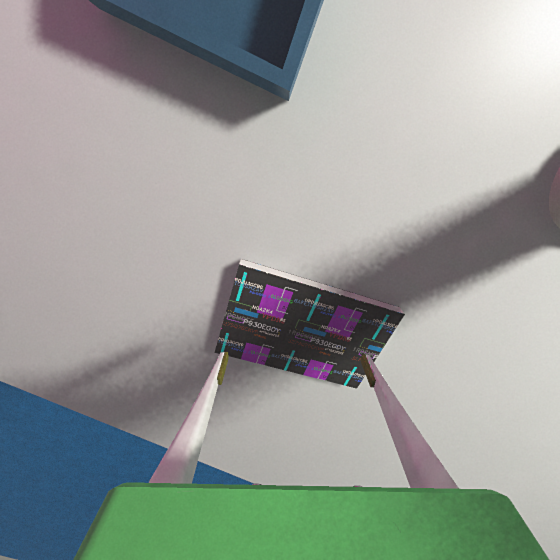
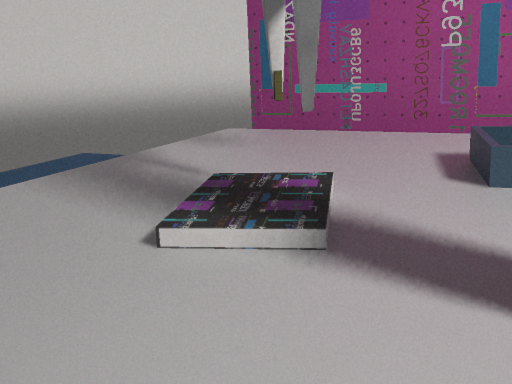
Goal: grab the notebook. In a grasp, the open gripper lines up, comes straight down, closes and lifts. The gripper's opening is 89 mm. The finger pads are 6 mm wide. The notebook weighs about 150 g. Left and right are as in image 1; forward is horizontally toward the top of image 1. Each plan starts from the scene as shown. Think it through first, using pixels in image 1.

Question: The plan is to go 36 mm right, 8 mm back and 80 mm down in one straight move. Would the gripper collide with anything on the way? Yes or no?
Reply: Path of the gripper's tip: [294, 356] to [328, 304]
Height above the table: 71 mm to -9 mm
After 65 mm, a finger hits the notebook at [374, 313].
Answer: Yes

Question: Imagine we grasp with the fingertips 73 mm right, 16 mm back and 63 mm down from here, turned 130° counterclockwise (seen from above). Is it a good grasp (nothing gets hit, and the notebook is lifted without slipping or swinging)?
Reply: Open fingertips: [344, 287] and [394, 350]
Their height above the table: 8 mm
Way in: clear.
The fingers overlap it by 5 mm from their tips.
They meet a corner or a slope.
That's too steep for friction to hold.
Answer: No.
